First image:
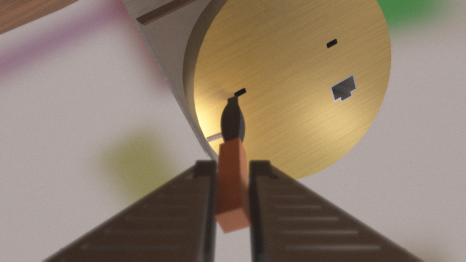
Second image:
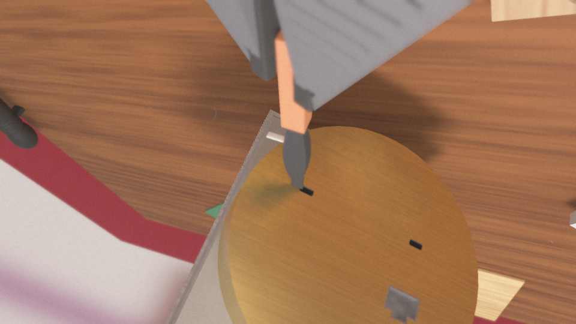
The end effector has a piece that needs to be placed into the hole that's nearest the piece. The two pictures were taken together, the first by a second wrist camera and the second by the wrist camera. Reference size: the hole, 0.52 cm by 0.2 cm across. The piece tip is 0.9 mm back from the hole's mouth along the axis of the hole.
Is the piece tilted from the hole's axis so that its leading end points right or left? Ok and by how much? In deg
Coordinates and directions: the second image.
Right, 18°
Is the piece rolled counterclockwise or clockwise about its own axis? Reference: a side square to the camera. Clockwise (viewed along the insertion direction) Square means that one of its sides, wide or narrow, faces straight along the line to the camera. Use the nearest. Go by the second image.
Clockwise
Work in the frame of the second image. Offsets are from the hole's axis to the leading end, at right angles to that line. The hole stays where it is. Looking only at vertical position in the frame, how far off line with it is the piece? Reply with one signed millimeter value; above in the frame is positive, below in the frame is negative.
+1.2 mm
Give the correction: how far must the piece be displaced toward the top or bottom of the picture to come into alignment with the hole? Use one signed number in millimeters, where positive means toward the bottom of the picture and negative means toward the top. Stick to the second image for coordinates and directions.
+1.2 mm
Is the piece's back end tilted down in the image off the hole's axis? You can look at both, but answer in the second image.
No
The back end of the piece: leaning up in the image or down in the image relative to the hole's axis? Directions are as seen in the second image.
Up
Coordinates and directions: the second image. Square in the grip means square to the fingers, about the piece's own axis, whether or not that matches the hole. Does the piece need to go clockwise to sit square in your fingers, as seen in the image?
Yes
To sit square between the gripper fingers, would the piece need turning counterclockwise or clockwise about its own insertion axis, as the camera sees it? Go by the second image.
Clockwise
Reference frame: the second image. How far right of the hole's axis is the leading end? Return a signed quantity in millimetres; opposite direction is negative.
-3.9
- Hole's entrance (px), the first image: [240, 92]
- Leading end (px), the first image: [232, 98]
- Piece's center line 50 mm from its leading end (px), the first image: [232, 166]
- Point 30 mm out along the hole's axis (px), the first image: [269, 114]
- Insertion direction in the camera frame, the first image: [-0.32, -0.35, 0.88]
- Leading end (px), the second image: [297, 185]
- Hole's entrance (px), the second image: [306, 190]
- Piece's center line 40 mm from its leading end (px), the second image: [296, 121]
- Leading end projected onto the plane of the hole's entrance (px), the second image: [296, 186]
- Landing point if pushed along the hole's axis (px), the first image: [232, 97]
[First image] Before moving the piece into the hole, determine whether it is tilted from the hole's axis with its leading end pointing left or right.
Right
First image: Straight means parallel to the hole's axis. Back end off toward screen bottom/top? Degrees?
Toward screen bottom, 8°
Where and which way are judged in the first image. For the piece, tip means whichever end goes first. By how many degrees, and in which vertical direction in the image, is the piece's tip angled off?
8° up
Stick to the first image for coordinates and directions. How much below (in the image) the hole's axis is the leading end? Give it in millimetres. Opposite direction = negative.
1.9
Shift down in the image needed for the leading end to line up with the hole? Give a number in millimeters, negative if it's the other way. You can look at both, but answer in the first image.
-1.9
